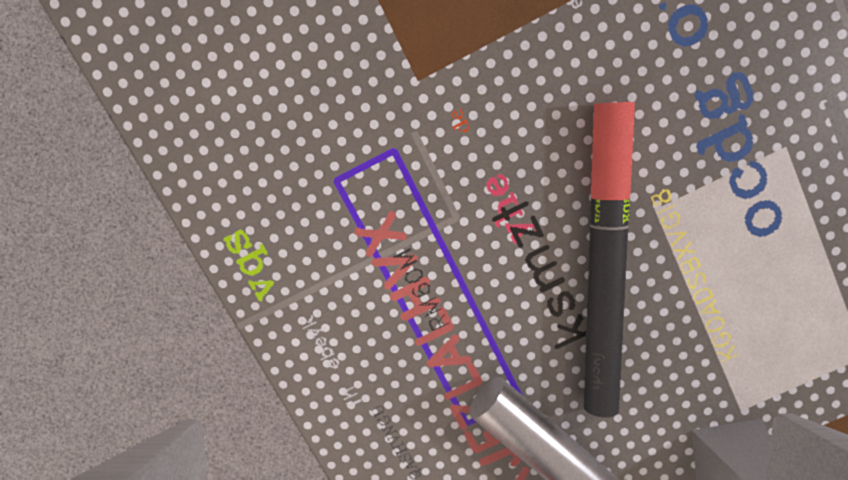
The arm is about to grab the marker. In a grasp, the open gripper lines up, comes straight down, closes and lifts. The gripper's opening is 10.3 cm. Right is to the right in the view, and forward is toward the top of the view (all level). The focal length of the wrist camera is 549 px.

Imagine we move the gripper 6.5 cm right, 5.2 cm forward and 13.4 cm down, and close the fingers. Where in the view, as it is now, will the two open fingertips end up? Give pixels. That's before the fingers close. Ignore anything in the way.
(488, 147) and (744, 143)

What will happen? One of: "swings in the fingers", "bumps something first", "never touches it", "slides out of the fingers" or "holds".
never touches it

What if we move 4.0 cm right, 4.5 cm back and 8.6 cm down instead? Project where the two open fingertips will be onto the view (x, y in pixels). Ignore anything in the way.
(424, 431) and (717, 429)

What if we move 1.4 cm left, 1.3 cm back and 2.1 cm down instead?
(185, 454) and (641, 449)

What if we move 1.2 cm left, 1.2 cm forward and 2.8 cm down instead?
(196, 337) and (645, 332)

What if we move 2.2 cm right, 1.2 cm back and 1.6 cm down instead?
(339, 462) and (816, 457)
